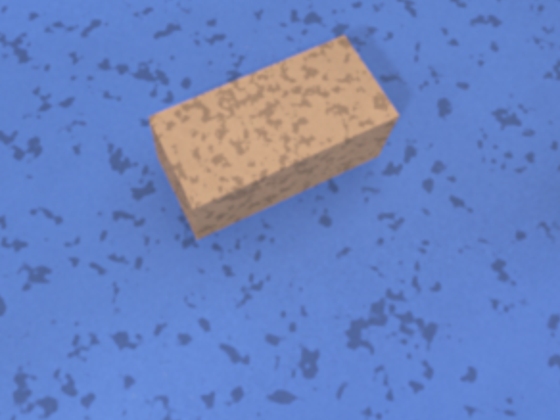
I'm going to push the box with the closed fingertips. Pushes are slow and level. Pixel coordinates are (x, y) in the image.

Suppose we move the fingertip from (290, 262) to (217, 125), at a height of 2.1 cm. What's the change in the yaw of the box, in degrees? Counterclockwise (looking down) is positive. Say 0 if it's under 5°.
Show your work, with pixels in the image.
In the image, it goes mostly up.
The center of mass is at (270, 137).
The push's line passes left of the center of mass.
Pushing up, left of the center of mass, turns it clockwise.
Answer: -43
